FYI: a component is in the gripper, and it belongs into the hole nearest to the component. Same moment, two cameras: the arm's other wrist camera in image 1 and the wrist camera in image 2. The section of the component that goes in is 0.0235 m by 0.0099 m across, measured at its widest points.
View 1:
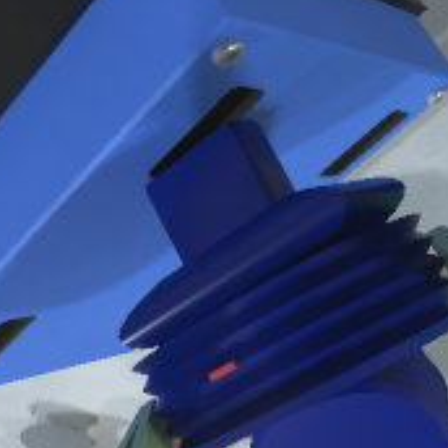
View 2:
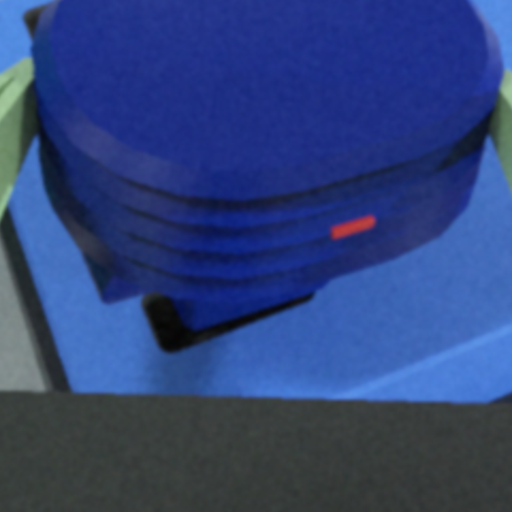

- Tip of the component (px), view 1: x=199, y=153
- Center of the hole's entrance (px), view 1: x=205, y=134
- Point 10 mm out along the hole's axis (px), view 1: x=233, y=178
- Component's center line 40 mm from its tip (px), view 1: x=302, y=350
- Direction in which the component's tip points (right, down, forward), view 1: [-0.46, -0.88, 0.11]
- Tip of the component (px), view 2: x=248, y=284
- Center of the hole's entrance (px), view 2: x=228, y=296
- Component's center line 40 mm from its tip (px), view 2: x=266, y=80
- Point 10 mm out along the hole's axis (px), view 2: x=226, y=257
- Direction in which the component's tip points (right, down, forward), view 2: [-0.06, 0.78, 0.62]
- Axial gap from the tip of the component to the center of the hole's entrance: 0.21 cm
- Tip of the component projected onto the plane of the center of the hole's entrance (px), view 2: x=248, y=292
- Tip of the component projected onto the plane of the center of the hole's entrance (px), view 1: x=193, y=144
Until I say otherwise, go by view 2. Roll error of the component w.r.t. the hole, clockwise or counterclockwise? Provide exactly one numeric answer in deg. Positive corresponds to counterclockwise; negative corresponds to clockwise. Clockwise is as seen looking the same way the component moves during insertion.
+1
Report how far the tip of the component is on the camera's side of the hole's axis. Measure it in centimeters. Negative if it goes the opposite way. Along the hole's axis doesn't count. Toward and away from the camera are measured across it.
-0.04
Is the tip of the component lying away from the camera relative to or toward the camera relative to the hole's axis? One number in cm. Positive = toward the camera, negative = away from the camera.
-0.04
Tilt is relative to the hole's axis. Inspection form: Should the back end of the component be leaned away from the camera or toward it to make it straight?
The back end should be leaned 6° toward the camera.
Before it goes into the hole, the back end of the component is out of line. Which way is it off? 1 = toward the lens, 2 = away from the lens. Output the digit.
2
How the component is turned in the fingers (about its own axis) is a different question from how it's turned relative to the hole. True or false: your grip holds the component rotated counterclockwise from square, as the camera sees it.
True
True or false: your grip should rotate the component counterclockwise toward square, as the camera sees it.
False
